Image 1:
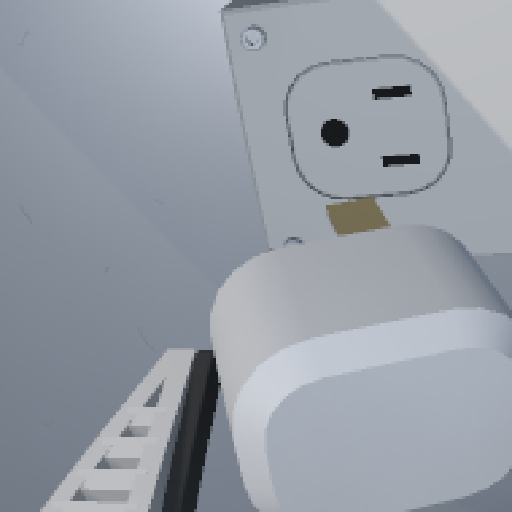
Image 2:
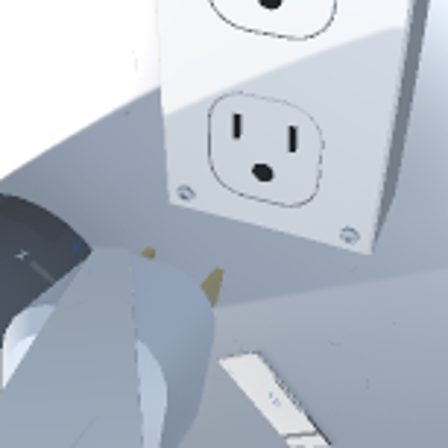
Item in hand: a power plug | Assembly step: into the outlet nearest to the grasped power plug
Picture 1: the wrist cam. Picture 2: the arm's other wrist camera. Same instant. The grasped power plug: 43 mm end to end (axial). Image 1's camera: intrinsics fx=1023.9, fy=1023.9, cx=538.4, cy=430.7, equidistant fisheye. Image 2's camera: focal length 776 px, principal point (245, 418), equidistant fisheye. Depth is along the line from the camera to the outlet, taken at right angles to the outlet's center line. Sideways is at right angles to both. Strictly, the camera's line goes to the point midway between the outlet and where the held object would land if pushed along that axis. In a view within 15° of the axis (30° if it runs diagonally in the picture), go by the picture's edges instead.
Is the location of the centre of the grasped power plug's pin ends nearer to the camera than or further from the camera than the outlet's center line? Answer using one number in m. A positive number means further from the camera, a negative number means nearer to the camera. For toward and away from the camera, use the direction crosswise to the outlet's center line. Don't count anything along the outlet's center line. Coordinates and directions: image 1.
0.0009
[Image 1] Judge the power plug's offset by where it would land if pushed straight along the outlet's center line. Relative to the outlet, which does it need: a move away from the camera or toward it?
toward
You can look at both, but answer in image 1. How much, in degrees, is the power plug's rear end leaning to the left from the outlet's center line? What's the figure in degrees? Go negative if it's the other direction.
-19.9
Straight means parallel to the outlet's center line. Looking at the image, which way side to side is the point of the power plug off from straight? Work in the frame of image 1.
Left
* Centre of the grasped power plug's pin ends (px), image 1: (316, 254)
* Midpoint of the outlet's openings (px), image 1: (367, 129)
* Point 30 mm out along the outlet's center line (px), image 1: (337, 196)
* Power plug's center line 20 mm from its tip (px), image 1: (348, 327)
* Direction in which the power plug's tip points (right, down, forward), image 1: [-0.37, -0.57, 0.73]
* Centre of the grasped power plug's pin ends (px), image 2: (178, 298)
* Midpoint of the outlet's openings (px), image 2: (263, 151)
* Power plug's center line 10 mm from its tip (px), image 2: (158, 322)
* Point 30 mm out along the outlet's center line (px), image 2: (210, 236)
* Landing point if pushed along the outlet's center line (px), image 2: (267, 152)
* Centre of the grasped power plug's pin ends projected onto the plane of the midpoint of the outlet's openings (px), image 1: (368, 134)
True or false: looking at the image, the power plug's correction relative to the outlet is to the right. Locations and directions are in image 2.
False
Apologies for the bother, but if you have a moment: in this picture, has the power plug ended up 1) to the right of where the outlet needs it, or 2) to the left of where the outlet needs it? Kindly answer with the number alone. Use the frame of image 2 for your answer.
1
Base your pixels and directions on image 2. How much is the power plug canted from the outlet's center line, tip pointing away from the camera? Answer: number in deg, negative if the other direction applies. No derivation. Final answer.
20.9
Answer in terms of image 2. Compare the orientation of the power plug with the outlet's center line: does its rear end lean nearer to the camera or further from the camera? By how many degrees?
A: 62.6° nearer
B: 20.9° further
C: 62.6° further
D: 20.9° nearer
D
